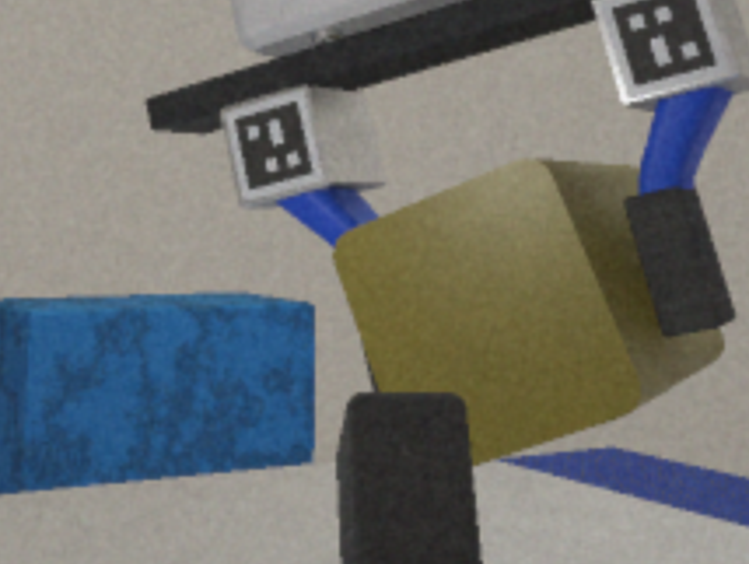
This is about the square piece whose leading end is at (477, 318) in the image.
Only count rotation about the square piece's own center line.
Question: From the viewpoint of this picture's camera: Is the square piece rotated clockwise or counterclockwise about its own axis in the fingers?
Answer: Counterclockwise
